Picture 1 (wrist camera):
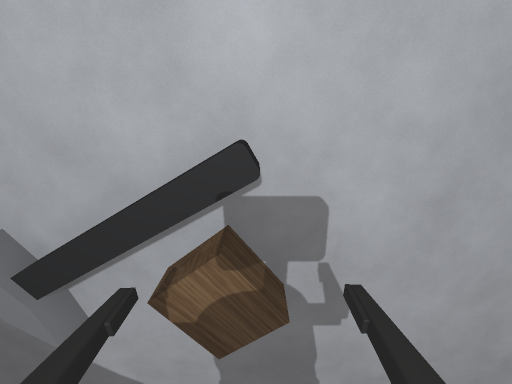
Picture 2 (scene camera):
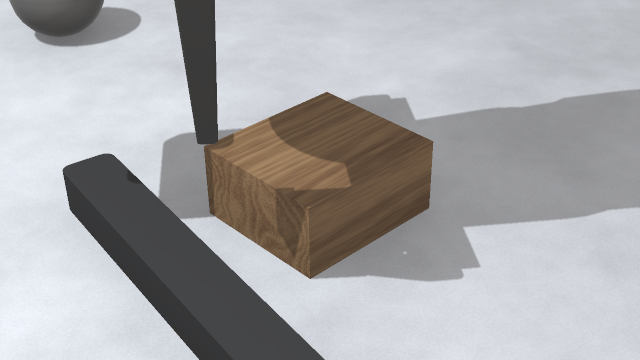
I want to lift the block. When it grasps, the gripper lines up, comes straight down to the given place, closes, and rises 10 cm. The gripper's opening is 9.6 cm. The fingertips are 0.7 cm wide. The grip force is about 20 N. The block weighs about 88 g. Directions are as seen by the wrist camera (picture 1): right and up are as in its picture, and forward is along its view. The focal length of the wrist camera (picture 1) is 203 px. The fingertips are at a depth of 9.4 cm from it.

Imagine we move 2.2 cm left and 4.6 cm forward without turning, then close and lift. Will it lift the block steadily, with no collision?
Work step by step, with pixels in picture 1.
Open fingertips: (144, 259) and (282, 257)
Their height above the table: 1.5 cm
Way in: clear.
The fingers overlap it by 1.8 cm from their tips.
They meet a corner or a slope.
That's too steep for friction to hold.
Answer: No
